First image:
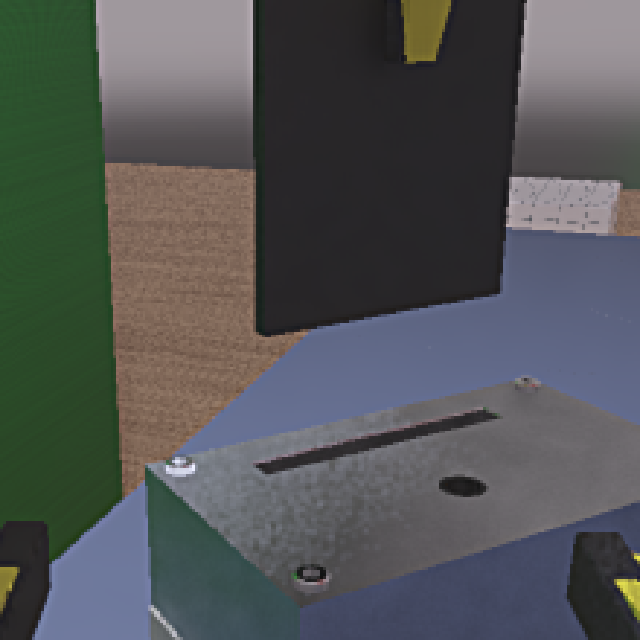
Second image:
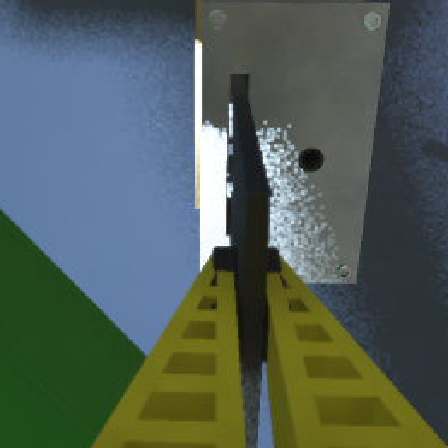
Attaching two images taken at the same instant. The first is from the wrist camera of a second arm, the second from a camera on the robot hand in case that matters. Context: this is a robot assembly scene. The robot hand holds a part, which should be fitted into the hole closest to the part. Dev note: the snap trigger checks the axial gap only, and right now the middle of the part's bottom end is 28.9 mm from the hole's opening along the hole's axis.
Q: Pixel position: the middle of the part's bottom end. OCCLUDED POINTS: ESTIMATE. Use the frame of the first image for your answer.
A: (384, 312)
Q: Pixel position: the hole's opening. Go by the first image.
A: (382, 438)
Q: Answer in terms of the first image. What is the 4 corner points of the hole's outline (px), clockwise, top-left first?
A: (252, 462), (483, 407), (501, 416), (267, 474)
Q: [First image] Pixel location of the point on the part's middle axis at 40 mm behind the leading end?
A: (392, 116)
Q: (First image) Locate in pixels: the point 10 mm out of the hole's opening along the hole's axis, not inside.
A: (384, 396)
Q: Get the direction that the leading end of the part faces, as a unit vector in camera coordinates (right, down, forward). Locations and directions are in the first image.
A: [0.02, 0.93, 0.38]
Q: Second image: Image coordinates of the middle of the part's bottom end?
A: (237, 188)
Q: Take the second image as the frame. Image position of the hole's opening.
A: (236, 158)
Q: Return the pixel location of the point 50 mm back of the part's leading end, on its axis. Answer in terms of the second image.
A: (244, 265)
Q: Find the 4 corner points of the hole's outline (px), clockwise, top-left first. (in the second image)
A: (230, 73), (248, 73), (242, 235), (226, 235)
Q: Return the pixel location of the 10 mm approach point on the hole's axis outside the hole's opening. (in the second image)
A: (237, 167)
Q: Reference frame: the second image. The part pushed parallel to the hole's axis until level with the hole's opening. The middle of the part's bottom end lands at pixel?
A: (235, 160)
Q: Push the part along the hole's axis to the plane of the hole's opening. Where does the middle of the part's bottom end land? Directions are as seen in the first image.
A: (378, 438)
